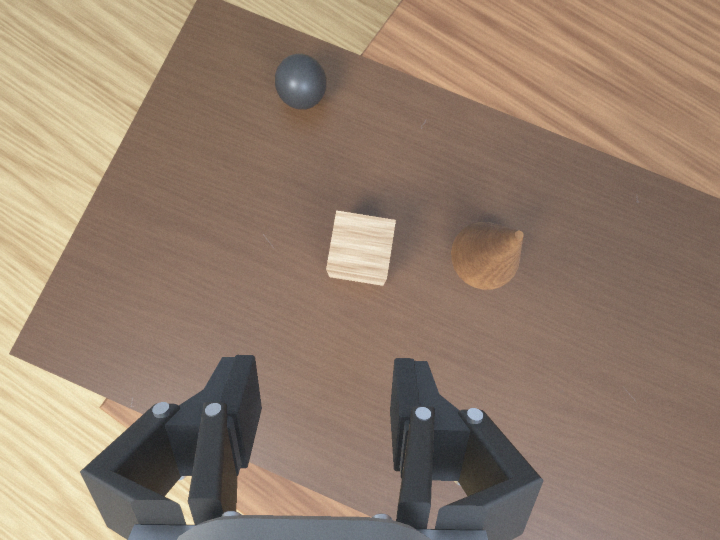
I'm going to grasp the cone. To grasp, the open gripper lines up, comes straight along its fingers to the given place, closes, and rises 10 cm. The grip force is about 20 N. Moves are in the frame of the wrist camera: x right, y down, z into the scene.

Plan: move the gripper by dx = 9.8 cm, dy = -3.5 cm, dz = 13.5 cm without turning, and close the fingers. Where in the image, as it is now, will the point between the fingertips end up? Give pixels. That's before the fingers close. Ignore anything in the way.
(491, 278)

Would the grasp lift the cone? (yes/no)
no

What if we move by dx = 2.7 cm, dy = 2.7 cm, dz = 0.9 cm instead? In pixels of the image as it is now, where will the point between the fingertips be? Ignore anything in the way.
(399, 449)

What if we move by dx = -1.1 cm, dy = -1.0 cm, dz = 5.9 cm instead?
(311, 333)
